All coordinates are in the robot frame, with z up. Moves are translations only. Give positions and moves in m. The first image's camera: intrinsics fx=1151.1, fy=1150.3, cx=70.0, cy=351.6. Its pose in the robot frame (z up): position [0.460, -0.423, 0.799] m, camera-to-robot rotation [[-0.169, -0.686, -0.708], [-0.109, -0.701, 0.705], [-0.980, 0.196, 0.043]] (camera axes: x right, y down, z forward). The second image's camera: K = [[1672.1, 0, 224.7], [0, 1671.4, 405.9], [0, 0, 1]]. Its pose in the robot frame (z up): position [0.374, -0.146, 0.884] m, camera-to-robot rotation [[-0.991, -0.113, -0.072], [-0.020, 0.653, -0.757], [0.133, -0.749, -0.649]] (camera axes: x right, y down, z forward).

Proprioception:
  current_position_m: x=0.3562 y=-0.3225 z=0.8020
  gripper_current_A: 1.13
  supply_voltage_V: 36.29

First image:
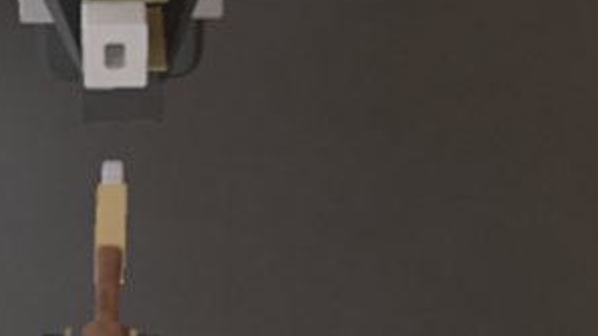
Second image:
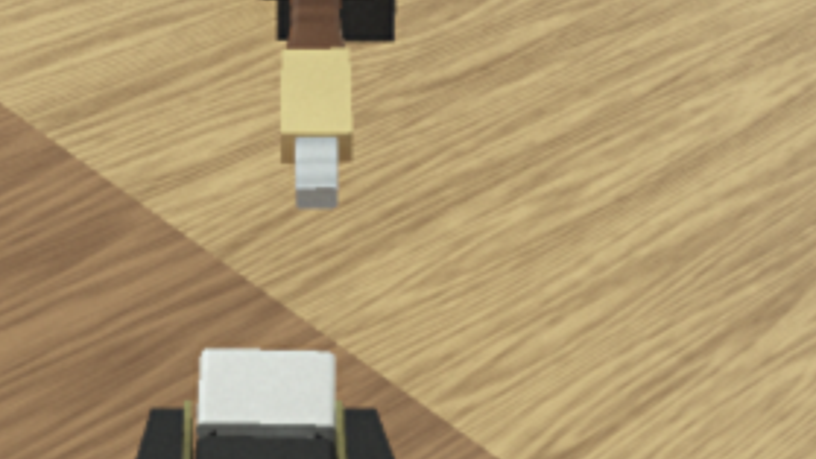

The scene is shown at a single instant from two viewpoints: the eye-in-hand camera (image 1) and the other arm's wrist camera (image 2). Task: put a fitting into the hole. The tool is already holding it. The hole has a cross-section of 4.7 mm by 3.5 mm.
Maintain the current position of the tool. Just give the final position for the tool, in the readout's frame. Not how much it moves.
x=0.3562 y=-0.3225 z=0.8020
